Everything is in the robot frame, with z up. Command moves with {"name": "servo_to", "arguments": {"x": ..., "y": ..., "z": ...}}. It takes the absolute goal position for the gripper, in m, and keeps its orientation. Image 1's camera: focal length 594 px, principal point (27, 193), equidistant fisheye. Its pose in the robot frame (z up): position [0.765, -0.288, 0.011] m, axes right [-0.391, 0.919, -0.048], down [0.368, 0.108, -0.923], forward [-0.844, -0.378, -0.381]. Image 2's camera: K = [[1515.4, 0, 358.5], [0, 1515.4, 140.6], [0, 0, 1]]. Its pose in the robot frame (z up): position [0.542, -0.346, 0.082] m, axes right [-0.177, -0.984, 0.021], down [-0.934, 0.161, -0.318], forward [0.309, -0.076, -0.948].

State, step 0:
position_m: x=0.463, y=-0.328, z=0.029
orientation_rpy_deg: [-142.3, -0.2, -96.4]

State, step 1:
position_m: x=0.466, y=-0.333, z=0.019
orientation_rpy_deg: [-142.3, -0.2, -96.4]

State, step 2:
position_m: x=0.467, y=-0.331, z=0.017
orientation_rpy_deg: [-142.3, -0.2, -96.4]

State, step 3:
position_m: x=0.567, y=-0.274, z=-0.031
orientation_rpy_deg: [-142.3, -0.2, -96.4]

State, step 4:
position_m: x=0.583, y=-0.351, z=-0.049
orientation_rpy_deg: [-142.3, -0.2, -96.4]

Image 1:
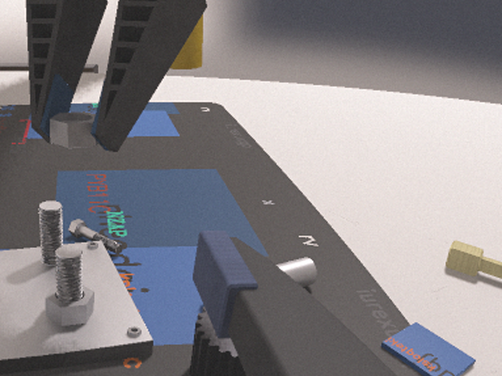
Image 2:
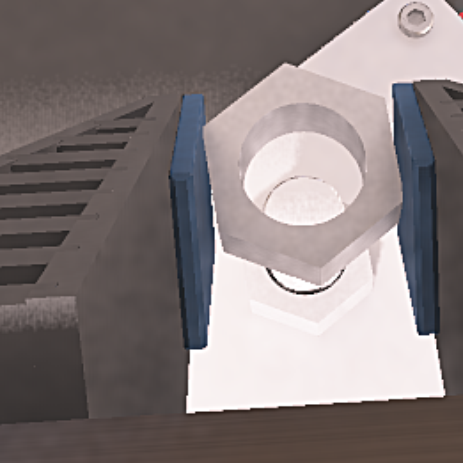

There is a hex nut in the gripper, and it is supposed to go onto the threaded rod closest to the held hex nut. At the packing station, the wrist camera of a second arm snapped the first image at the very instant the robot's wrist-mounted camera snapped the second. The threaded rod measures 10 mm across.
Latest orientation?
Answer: [-142.3, -0.2, -96.4]
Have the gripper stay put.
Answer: {"name": "servo_to", "arguments": {"x": 0.583, "y": -0.351, "z": -0.049}}
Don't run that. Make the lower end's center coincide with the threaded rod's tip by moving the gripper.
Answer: {"name": "servo_to", "arguments": {"x": 0.591, "y": -0.352, "z": -0.087}}
